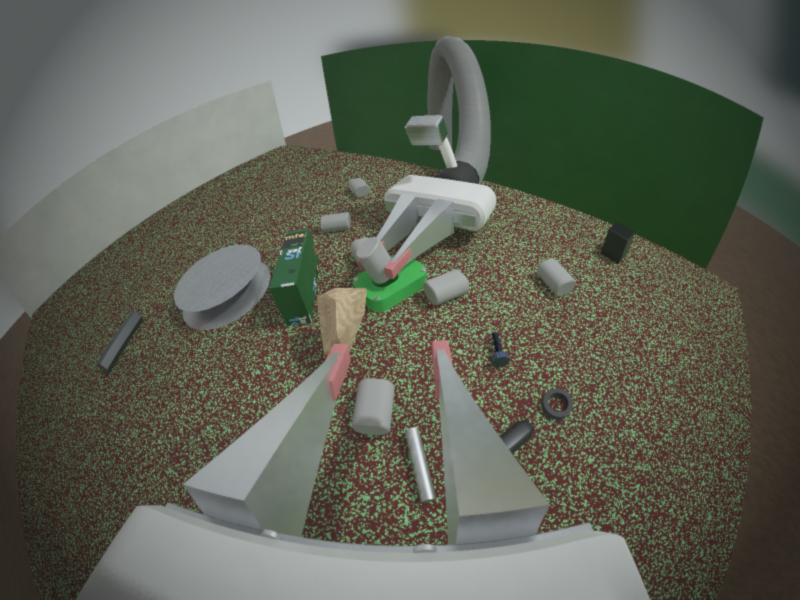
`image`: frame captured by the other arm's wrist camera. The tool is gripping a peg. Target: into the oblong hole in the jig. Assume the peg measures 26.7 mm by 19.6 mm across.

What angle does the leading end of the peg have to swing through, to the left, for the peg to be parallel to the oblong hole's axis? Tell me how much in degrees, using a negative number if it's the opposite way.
19.6
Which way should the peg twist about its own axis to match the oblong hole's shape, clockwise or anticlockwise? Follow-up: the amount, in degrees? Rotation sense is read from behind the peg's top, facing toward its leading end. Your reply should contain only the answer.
clockwise, 21.3 degrees
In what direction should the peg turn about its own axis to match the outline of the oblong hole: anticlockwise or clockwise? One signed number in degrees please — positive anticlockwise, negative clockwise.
-21.3
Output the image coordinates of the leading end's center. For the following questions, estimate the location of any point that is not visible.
[385, 273]
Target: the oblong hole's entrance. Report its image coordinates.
[385, 278]
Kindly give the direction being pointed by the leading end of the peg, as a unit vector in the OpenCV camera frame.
[0.40, 0.58, 0.71]
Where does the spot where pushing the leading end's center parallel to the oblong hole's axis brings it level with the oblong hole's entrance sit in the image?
[385, 278]
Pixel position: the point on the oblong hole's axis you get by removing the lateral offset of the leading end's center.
[384, 273]
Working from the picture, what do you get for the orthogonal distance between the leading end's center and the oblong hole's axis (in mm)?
0.2 mm
